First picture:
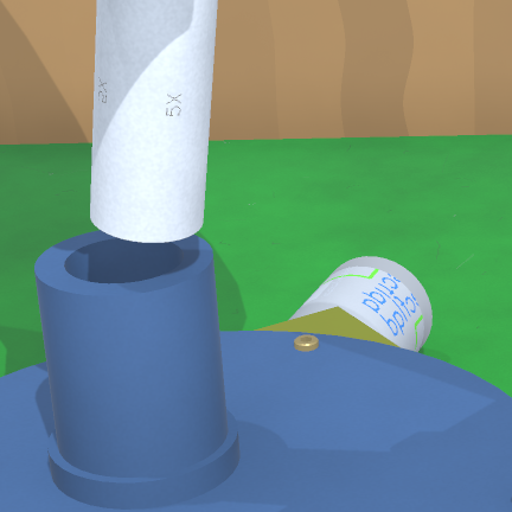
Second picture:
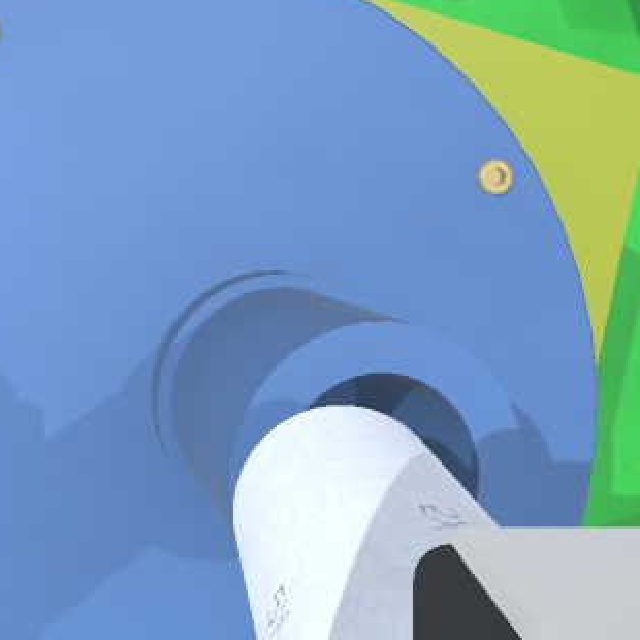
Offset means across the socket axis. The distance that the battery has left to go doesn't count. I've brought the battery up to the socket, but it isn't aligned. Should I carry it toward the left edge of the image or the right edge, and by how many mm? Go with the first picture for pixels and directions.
The left edge, 5.0 mm

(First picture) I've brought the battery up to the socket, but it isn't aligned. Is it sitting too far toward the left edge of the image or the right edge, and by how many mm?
The right edge, 5.0 mm

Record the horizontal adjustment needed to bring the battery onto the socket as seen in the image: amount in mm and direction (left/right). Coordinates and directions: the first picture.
5.0 mm left

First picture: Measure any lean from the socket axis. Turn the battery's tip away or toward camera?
toward

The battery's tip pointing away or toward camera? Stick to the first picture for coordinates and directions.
away

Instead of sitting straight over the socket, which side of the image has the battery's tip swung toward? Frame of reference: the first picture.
Left

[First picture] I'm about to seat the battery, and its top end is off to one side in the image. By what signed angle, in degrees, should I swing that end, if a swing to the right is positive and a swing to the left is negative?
-8°

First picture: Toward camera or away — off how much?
6.8 mm toward the camera.

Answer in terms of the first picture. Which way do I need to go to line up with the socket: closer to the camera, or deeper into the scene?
Deeper into the scene.

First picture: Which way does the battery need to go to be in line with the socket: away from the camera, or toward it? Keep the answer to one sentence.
It needs to go away from the camera.
